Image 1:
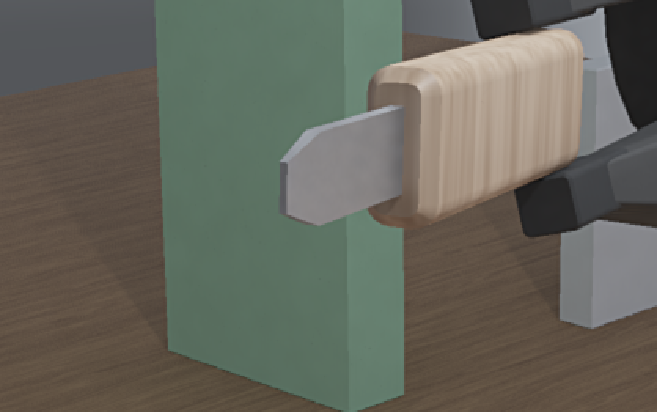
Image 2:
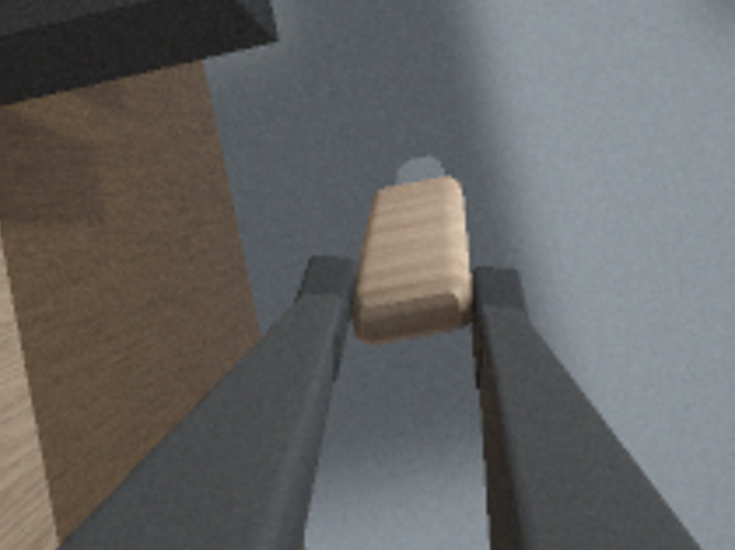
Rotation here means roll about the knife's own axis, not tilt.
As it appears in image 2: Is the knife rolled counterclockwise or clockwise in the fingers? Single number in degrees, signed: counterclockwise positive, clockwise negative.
16

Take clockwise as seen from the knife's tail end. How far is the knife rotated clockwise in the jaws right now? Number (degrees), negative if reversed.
-16

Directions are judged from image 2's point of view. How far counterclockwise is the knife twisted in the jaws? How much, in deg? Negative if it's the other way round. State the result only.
16
